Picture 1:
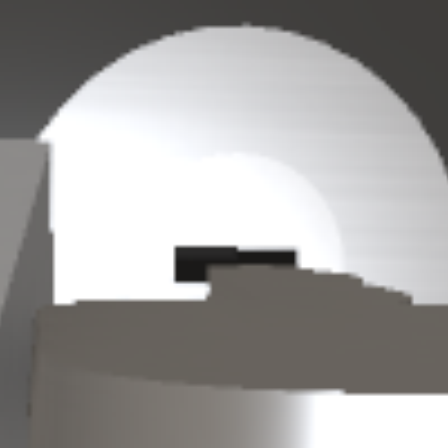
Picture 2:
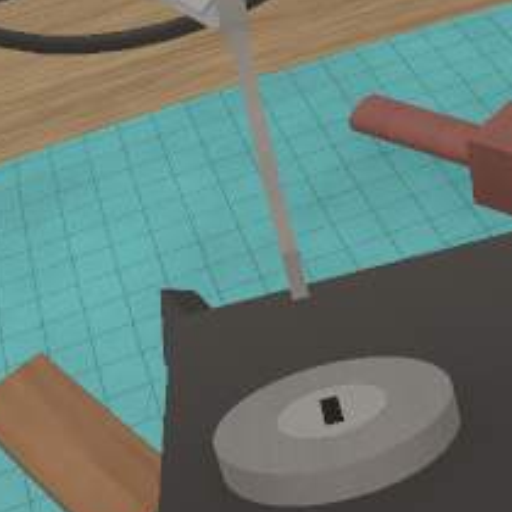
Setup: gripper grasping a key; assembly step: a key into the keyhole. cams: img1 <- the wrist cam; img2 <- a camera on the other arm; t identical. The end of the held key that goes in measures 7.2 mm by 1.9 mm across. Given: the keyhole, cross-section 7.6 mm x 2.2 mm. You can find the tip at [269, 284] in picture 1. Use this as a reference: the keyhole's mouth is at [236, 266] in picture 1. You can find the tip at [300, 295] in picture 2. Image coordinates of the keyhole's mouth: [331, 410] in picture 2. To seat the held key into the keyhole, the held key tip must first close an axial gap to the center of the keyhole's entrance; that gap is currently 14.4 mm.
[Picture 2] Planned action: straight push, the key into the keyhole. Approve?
Yes. It's lined up and straight, so slide it straight in.
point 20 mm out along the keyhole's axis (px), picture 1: [285, 291]
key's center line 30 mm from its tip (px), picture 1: [384, 344]
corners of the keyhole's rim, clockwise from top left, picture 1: [175, 245], [298, 249], [297, 287], [173, 284]
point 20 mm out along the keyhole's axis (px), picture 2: [288, 248]
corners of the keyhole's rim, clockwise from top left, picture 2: [319, 400], [337, 395], [344, 421], [325, 426]
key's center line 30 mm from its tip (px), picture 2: [236, 30]
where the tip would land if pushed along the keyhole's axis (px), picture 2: [331, 410]
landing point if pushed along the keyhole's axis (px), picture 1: [236, 267]
